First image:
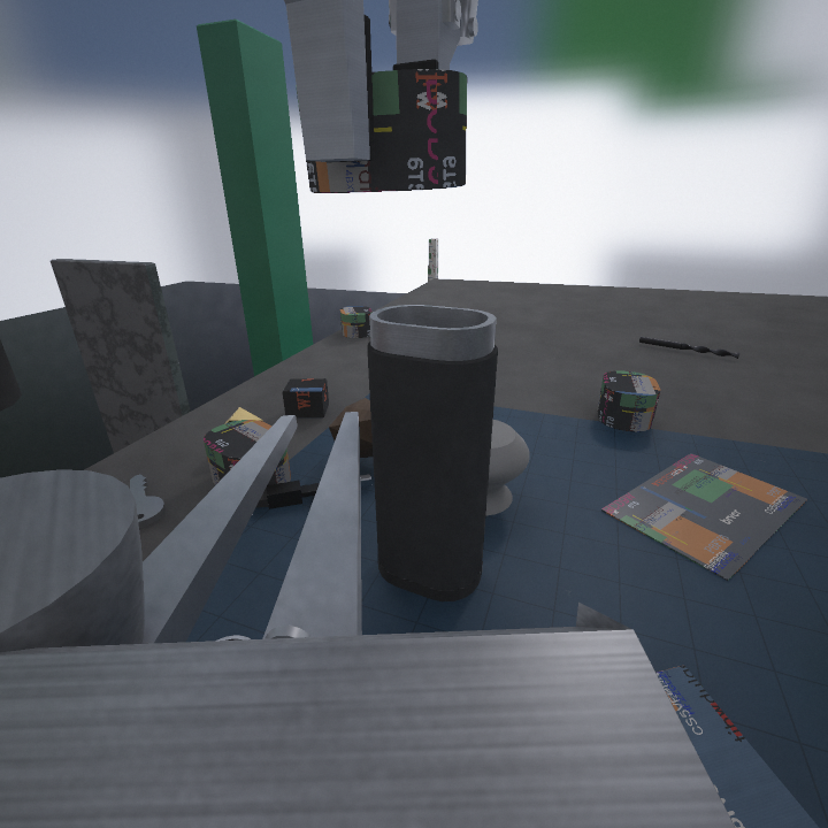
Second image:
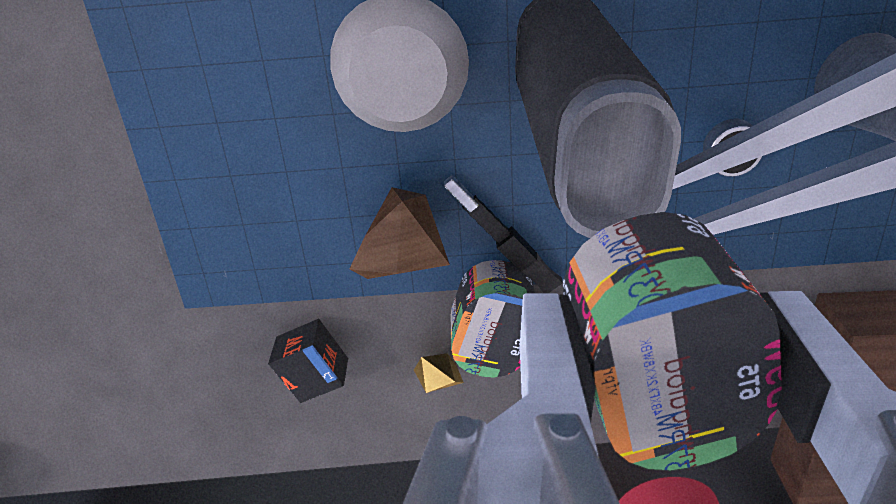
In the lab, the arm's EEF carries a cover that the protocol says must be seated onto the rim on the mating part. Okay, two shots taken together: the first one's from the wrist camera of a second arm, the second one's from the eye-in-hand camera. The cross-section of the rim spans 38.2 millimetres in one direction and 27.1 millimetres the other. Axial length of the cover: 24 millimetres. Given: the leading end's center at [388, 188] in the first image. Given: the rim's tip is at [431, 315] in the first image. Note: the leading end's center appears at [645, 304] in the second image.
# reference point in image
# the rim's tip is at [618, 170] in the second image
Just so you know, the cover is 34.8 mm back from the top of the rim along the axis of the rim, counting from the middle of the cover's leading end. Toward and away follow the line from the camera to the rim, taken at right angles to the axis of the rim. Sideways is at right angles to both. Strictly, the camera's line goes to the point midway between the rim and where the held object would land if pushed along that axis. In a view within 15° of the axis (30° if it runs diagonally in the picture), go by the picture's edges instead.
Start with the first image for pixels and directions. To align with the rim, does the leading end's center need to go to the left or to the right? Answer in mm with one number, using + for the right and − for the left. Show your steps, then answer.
Leading end at [388, 188], rim at [431, 315]
Gap along the axis ≈ 34.8 mm
Pushed straight on, it lands at [391, 311]
Its miss has a component of 40.1 px to the left
Scale that way ≈ 3.24 px/mm
Offset = 40.1 / 3.24 = 12.4 mm
=> +12.4
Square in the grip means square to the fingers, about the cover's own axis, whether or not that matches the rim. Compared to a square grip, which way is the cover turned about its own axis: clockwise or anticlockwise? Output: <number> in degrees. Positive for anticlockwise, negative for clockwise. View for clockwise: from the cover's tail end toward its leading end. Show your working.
Across its leading end, its midline runs from [315, 191] to [465, 185]
Square in the fingers, that would run from [324, 189] to [461, 186]
So it's rolled about 16° anticlockwise
=> +16
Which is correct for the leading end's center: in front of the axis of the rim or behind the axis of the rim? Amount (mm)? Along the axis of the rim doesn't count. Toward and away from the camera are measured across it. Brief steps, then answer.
The first image: leading end at [388, 188], rim at [431, 315]
The second image: leading end at [645, 304], rim at [618, 170]
Let g be the gap along the axis, d the offset away from the first image's camera, and s the offset to the right in the first image
s ≈ -12.4 mm
In the first image it looks 35.2 mm out along the axis: 0.97 g + 0.23 d + 0.01 s = 35.2
In the second image it looks -7.2 mm across the axis (right is positive): -1.0 d + 0.09 s = -7.2
Solving: g = 35.0 mm, d = 6.1 mm
=> 6.1 mm behind
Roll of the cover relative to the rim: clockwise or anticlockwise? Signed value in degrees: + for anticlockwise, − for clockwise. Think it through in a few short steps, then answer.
Across its leading end, its midline runs from [315, 191] to [465, 185]
Matched to the rim, that would run from [324, 189] to [461, 186]
So it's rolled about 16° anticlockwise
=> +16
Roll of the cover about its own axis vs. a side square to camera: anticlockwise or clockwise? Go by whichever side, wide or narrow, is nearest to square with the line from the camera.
Clockwise
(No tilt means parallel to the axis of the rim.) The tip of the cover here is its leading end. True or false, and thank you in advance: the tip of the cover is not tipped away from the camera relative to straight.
False
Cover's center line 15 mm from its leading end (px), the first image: [384, 125]
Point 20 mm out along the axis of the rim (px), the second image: [639, 210]
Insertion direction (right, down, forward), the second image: [-0.01, -0.53, 0.85]
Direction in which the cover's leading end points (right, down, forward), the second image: [-0.09, -0.53, 0.85]
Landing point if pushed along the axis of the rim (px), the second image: [610, 221]
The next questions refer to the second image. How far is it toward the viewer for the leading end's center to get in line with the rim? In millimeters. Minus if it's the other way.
+12.1
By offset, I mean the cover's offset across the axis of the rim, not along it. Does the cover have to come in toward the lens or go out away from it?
in
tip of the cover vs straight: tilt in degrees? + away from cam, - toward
-2°
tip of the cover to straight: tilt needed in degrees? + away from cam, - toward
+2°
